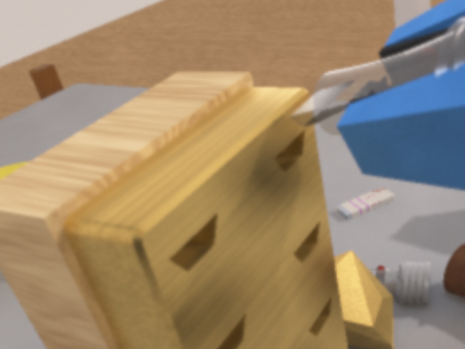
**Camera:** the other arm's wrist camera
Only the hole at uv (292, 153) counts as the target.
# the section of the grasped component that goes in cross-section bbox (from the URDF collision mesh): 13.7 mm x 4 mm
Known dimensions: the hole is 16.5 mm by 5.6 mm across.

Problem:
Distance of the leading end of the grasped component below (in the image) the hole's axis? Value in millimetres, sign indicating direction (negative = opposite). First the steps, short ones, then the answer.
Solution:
Tip at (306, 111), hole at (292, 153)
Gap along the axis ≈ 3.4 mm
Pushed straight in, it lands at (294, 111)
Its miss has a component of 42.5 px up in the image
Scale that way ≈ 4.25 px/mm
Offset = 42.5 / 4.25 = 10.0 mm
Answer: -10.0
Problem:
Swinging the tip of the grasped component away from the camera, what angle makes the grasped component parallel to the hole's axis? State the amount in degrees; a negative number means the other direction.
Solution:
-11
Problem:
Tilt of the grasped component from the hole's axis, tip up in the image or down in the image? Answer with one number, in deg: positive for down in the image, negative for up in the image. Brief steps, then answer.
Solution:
Tip at (306, 111)
20 mm back along its center line: (379, 91)
If it were straight, that would be at (387, 114)
The difference has a component of 22.1 px up in the image
At about 4.8 px/mm, that's 22.1 / 4.8 = 4.6 mm
Its tail end leans asin(4.6 / 20) = 13° that way, so its tip points down in the image
Answer: 13
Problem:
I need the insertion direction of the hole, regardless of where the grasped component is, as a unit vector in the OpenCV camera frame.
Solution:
[-0.87, -0.16, 0.47]
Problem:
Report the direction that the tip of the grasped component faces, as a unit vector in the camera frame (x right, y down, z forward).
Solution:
[-0.75, 0.04, 0.66]
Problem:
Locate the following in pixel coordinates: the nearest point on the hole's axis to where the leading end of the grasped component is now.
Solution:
(304, 154)
